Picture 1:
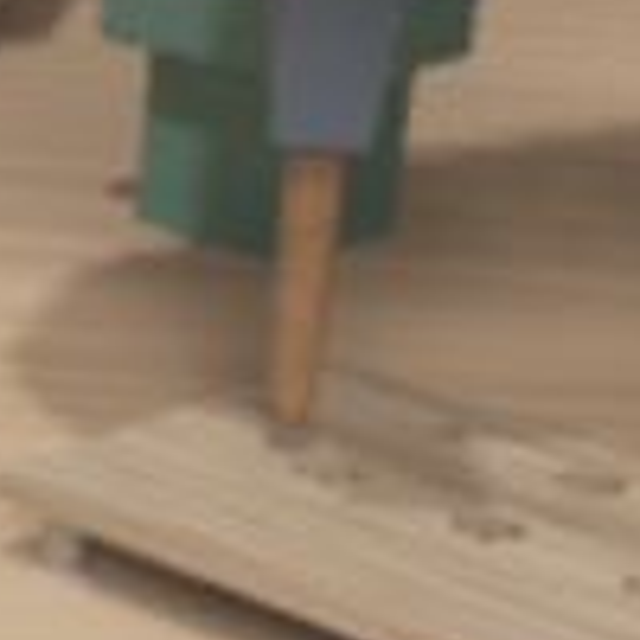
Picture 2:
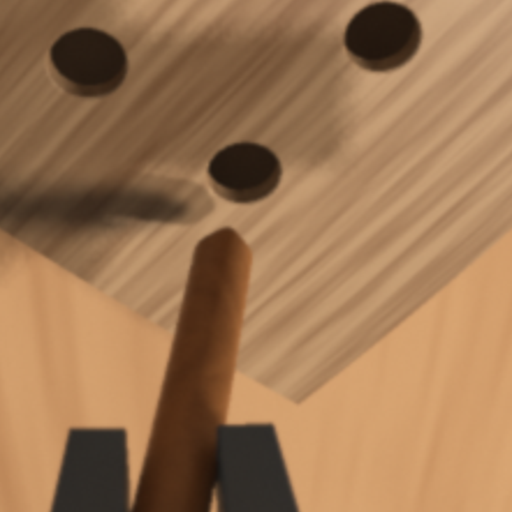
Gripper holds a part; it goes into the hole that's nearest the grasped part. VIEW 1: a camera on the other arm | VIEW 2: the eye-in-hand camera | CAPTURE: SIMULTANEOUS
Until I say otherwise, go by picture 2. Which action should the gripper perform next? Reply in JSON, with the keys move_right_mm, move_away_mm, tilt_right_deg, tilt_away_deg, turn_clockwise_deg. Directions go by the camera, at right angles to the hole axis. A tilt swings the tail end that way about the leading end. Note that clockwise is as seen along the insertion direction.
{"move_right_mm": 2.3, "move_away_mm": -4.0, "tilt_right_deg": 10, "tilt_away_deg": 1, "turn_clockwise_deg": 0}

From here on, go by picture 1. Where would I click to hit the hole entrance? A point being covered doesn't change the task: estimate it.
(327, 469)

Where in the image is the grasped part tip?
(288, 422)

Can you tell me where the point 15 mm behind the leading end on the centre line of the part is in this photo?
(303, 272)

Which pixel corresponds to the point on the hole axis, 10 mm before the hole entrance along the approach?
(339, 375)

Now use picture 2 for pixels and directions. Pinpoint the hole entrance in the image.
(243, 174)

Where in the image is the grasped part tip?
(227, 234)

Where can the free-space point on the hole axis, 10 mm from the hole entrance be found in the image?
(252, 236)

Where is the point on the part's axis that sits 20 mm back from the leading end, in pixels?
(197, 382)

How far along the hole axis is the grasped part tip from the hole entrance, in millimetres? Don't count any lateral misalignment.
4.1 mm

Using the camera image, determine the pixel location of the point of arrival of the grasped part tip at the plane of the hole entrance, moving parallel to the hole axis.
(224, 210)

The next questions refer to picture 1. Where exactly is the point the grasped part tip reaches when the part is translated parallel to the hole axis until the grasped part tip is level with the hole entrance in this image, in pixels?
(283, 460)

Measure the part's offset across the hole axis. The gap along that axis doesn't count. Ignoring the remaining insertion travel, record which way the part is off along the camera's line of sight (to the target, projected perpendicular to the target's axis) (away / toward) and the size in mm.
Away, 1.2 mm

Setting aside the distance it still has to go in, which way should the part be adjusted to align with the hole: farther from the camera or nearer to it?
Nearer
